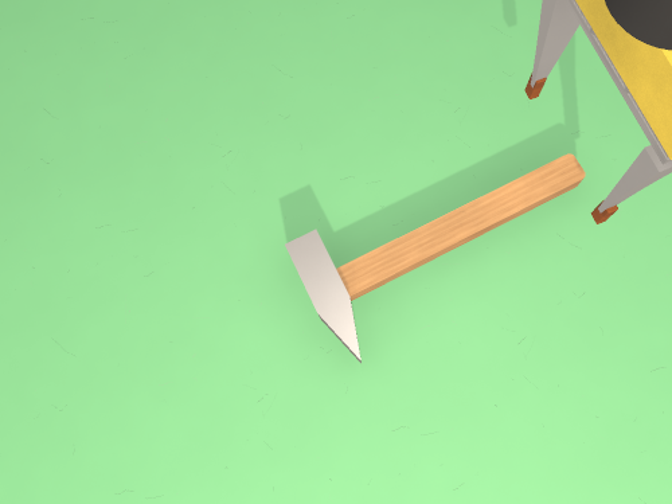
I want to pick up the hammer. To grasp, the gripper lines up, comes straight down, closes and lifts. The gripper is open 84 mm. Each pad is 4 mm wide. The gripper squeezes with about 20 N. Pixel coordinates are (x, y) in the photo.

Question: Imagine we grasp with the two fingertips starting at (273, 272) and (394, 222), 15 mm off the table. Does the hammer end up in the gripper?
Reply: Yes
